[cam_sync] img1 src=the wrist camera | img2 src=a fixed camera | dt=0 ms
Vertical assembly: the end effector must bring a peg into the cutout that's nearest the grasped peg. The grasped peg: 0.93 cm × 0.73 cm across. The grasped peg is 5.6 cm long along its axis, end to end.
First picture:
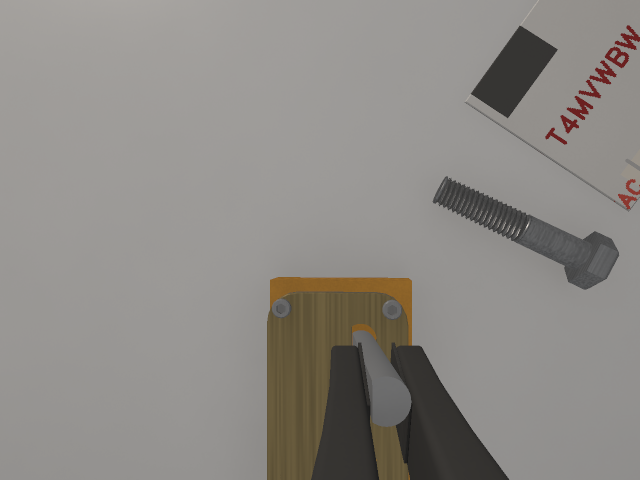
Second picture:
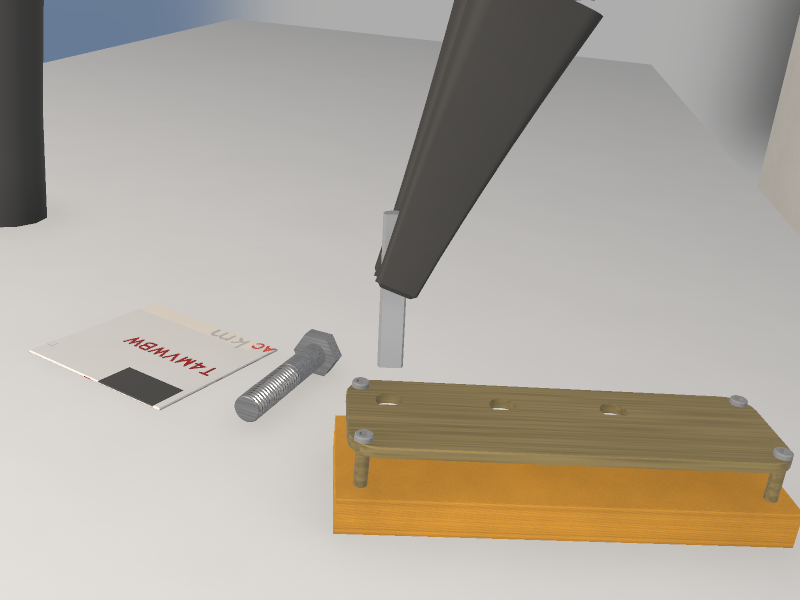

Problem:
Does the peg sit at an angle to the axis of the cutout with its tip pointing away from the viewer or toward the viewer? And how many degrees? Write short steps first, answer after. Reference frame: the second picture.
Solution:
If it were straight, the peg would be seen about 64° from end-on
It's seen about 69° from end-on
Its rear end leans 69 - 64 = 5° away from the viewer, so its tip points toward the viewer
Answer: 5 deg toward
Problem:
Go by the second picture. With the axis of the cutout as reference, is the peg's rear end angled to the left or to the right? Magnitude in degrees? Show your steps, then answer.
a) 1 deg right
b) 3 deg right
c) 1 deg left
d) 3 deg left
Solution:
Tip at (390, 365)
50 mm back along its center line: (396, 229)
If it were straight, that would be at (402, 233)
The difference has a component of 6.9 px to the left
At about 2.91 px/mm, that's 6.9 / 2.91 = 2.4 mm
Its rear end leans asin(2.4 / 50) = 3° that way, so its tip points to the right
Answer: d
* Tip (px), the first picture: (361, 345)
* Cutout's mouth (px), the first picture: (361, 339)
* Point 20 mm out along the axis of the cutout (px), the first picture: (359, 353)
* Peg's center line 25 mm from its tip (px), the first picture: (369, 363)
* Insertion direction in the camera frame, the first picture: [0.10, 0.00, 0.99]
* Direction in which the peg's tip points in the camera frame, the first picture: [0.00, 0.04, 1.00]
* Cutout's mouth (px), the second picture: (389, 400)
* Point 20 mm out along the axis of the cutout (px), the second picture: (394, 351)
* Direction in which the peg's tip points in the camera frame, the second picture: [-0.05, 0.96, 0.28]
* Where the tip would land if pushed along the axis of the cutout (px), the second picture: (386, 399)
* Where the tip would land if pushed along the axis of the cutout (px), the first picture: (361, 335)
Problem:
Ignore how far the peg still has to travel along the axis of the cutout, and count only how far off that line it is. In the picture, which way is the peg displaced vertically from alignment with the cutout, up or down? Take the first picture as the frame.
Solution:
Up
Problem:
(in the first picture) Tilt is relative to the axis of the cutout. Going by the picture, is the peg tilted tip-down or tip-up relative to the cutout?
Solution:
tip-down
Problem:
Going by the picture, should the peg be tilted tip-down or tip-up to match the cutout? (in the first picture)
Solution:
tip-up
